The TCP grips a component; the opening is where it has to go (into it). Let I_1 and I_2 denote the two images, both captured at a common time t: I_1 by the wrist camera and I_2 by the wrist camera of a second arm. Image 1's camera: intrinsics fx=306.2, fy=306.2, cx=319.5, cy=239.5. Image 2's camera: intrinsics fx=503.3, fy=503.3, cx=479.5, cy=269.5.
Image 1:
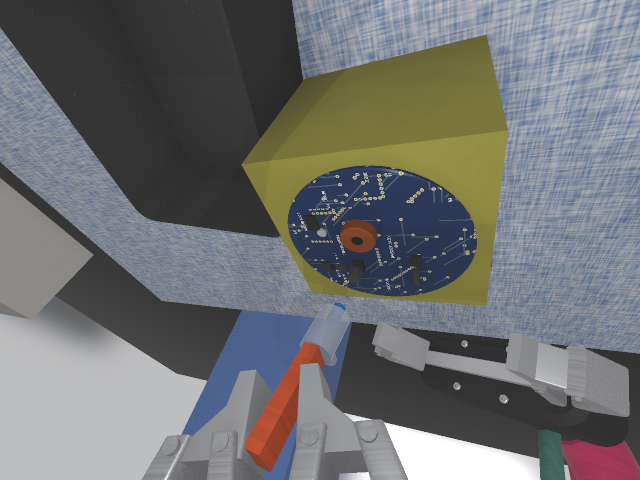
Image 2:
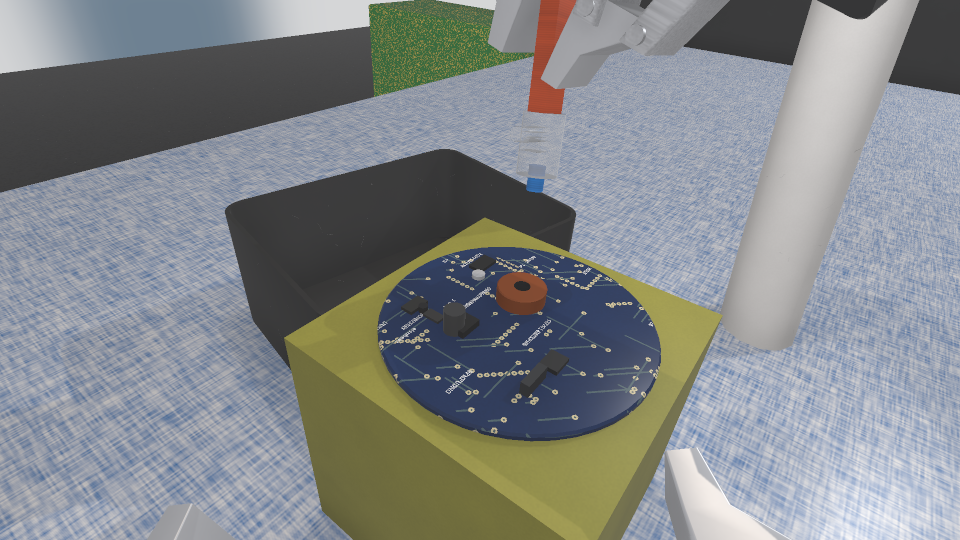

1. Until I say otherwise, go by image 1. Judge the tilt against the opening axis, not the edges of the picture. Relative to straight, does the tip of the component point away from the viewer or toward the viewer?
away

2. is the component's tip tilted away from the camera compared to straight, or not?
yes

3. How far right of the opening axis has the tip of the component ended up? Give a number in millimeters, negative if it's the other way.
0
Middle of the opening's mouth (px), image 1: (357, 241)
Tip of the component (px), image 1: (340, 306)
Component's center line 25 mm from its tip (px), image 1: (313, 355)
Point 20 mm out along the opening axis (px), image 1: (348, 273)
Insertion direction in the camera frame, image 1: [0.27, -0.73, 0.62]
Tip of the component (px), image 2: (534, 190)
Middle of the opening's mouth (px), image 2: (522, 286)
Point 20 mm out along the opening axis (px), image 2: (528, 238)
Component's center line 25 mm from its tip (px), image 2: (545, 108)
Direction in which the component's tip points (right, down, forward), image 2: [-0.09, 0.94, 0.34]
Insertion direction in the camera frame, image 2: [-0.06, 0.82, 0.57]
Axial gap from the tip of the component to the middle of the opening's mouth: 38 mm
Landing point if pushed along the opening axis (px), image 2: (522, 286)
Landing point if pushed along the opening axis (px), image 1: (357, 241)
